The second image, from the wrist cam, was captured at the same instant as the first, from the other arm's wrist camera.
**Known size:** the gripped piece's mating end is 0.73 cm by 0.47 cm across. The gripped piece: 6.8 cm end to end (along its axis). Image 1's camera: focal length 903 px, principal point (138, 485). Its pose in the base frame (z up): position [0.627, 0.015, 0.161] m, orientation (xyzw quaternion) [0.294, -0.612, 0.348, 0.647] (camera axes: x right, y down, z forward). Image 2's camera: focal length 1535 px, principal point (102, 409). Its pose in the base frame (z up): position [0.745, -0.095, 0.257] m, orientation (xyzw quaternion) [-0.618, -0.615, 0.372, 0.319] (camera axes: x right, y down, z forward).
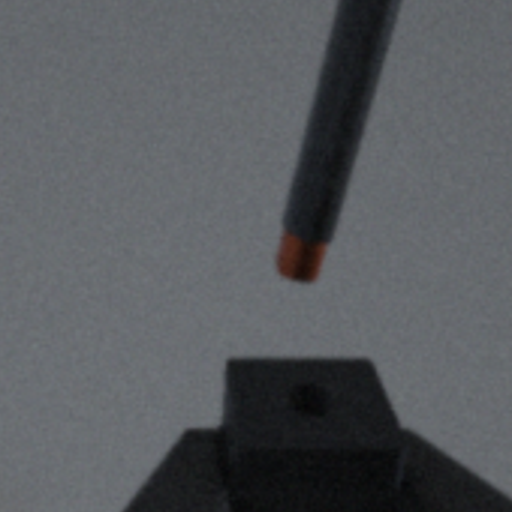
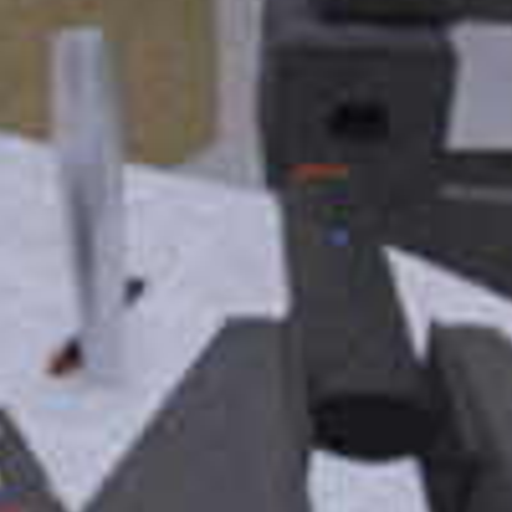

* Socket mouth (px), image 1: (310, 399)
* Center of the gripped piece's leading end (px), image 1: (295, 271)
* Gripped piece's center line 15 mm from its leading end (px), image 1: (332, 136)
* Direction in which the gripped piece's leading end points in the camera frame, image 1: [-0.17, 0.83, 0.54]
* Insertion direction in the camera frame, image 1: [0.00, 0.81, 0.59]
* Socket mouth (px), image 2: (359, 123)
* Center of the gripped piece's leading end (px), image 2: (321, 188)
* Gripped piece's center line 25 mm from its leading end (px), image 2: (334, 252)
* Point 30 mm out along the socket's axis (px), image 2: (392, 234)
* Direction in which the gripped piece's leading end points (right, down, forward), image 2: [0.08, -0.38, 0.92]
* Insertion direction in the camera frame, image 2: [0.03, -0.53, 0.85]
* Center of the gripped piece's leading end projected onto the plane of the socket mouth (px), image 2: (311, 140)
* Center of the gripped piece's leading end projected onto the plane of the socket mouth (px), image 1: (284, 376)
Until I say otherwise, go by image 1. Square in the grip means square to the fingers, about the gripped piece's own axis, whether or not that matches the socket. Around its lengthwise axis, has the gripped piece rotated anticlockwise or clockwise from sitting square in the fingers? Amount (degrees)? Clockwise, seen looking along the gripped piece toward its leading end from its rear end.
1 deg clockwise
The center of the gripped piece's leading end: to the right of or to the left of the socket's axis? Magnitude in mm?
3 mm left
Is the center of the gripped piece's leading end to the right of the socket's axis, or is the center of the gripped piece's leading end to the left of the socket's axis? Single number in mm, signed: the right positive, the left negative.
-3
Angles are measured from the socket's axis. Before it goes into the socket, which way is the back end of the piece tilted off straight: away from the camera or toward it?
The back end is tilted 5° away from the camera.
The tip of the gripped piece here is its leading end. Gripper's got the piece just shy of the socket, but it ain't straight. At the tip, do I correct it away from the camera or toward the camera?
Away
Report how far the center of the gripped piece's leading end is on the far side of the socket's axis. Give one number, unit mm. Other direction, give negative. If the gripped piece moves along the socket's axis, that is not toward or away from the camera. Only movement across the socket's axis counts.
5
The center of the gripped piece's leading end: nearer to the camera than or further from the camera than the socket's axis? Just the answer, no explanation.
Further
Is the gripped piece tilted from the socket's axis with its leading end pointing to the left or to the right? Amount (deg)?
9 deg left
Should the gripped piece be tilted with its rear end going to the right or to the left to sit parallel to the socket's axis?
Left
